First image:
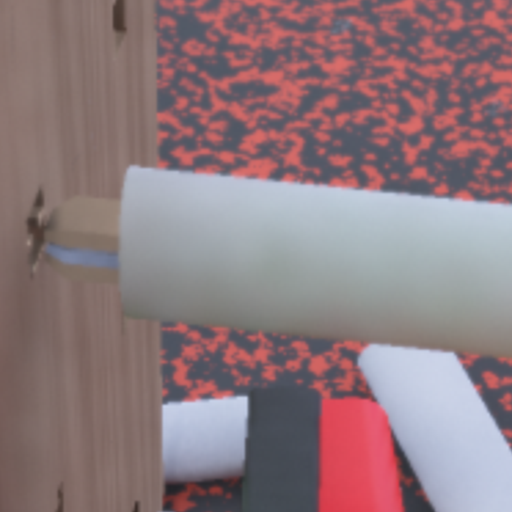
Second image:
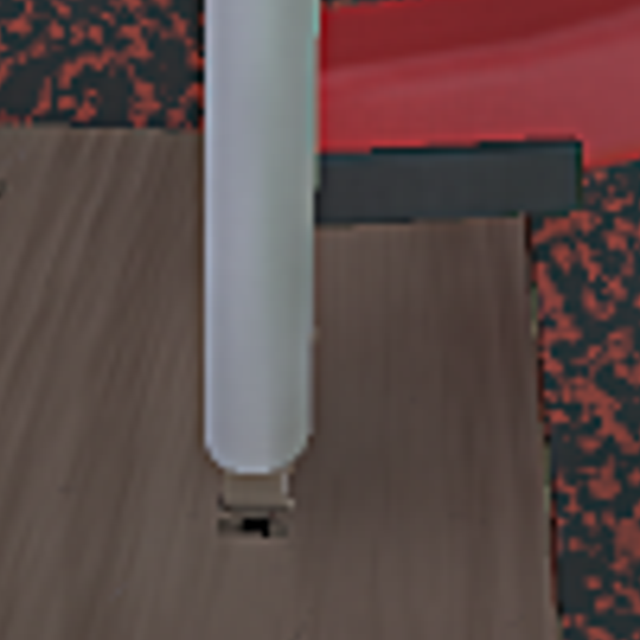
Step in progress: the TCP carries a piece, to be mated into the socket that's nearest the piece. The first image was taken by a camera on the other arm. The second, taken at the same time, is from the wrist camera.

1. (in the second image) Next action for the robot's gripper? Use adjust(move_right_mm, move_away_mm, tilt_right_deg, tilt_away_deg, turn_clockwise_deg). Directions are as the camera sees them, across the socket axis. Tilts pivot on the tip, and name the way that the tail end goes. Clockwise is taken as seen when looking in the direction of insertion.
adjust(-0.1, -0.2, 0, 0, 0)
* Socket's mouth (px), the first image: x=36, y=230
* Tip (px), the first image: x=49, y=235
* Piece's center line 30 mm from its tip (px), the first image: x=471, y=279
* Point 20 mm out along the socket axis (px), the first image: x=317, y=258
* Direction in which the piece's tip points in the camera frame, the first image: [-0.99, -0.11, 0.06]
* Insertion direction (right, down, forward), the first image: [-0.99, -0.11, 0.05]
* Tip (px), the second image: x=256, y=503
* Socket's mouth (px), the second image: x=254, y=516
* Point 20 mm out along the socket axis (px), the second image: x=255, y=250
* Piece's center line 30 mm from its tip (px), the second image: x=261, y=90
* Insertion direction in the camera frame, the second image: [0.00, 0.96, 0.29]
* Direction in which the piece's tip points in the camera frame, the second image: [-0.01, 0.96, 0.29]
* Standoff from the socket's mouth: 1 mm
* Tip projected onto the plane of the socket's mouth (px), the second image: x=256, y=515
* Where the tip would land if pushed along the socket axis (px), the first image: x=36, y=234
